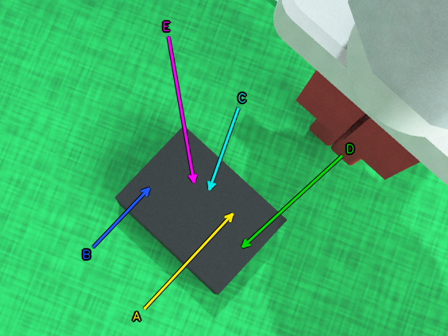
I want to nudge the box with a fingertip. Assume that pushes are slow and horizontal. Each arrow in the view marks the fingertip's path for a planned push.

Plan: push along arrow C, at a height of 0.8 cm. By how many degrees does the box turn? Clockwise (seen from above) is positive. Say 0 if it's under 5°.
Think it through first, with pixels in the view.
The push goes from [238, 108] to [209, 188].
In the view, it goes mostly down.
The center of mass is at [199, 212].
The push's line passes through the center of mass.
Pushing down, through the center of mass, slides it with almost no turn.
Answer: 0
